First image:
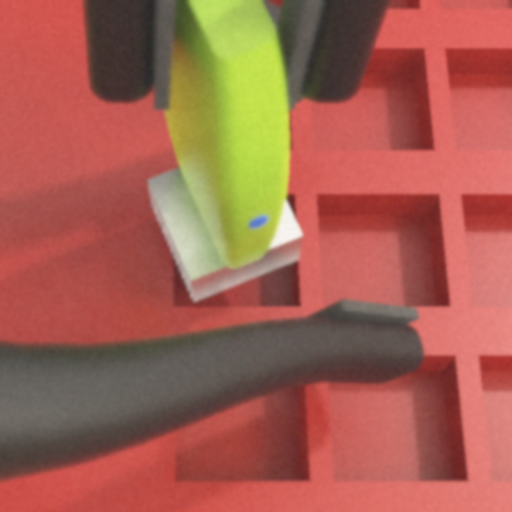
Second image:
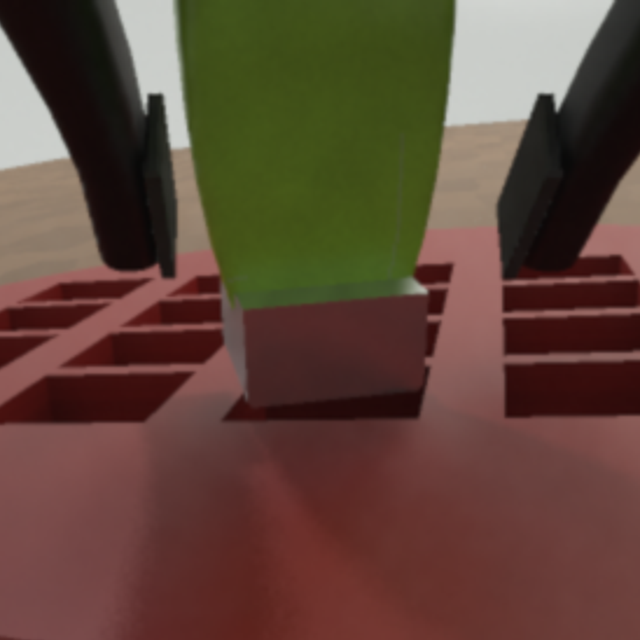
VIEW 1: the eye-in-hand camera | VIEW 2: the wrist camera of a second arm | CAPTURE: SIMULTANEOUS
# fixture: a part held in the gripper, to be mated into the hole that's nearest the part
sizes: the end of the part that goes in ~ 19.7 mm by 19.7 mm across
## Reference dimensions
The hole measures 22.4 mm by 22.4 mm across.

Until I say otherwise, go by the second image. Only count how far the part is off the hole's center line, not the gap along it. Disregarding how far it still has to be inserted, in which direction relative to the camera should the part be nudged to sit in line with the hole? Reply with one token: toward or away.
away
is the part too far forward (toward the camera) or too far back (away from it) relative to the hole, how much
too far forward, 1.9 mm
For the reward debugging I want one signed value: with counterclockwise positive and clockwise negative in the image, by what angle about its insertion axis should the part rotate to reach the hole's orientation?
-21°
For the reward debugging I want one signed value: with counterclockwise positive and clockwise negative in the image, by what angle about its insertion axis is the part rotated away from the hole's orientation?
21°
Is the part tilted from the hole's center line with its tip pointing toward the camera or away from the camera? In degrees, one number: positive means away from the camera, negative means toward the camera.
6
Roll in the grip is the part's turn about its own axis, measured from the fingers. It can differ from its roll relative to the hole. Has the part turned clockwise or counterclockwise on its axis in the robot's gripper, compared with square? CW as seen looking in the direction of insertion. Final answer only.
Counterclockwise
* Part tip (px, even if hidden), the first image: [224, 234]
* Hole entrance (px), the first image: [235, 249]
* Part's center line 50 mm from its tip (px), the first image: [219, 75]
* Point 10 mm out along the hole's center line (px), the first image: [240, 222]
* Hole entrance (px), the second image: [332, 391]
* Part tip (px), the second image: [317, 369]
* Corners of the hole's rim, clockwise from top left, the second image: [261, 369], [431, 365], [419, 419], [219, 421]
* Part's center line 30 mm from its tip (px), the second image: [314, 88]
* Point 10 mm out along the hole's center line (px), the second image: [327, 308]
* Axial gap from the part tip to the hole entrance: 3.3 mm
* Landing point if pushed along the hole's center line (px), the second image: [319, 397]
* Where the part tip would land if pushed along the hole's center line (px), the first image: [223, 243]
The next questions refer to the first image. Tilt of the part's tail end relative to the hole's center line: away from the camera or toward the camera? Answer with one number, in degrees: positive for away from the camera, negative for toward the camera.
-5
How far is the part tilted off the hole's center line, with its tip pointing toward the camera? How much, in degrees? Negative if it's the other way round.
-5
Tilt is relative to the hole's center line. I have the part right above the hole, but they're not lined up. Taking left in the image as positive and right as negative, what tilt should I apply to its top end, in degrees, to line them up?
-5°
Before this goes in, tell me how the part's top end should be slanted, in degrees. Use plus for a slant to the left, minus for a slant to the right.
-5°
